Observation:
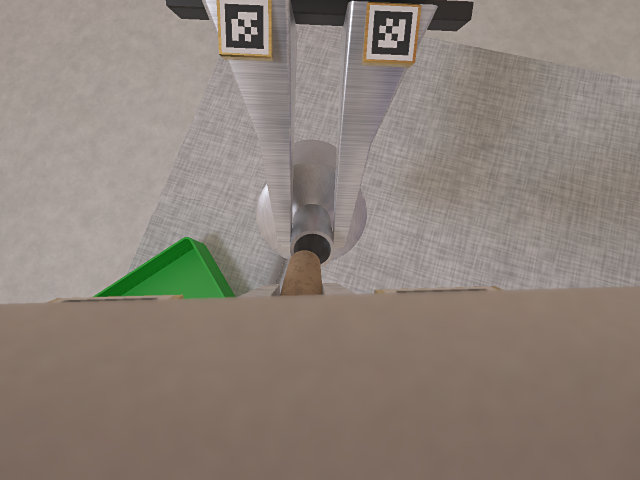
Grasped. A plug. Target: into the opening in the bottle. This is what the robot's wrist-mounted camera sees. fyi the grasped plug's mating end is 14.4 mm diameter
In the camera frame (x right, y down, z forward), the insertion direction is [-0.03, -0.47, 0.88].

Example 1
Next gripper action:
Swing the plug's tail end 2.4 degrees right, pivoting on its leading end. Shift the plug 0.3 cm right and 0.5 cm to the near side. Then guide it straight in.

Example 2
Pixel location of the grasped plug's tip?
(304, 263)

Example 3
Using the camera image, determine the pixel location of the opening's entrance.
(312, 250)

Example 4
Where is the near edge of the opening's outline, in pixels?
(312, 233)

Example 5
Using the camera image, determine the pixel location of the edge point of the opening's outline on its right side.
(330, 250)

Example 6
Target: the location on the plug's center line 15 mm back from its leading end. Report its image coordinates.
(302, 285)

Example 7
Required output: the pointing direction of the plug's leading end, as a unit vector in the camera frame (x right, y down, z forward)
[0.01, -0.47, 0.88]

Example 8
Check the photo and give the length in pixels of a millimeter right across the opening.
2.5

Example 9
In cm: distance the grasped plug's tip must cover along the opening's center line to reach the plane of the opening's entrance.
0.2 cm

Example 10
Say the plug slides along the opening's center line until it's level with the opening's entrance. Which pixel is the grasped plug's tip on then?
(304, 261)

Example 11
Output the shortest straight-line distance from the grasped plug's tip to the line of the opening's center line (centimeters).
0.6 cm
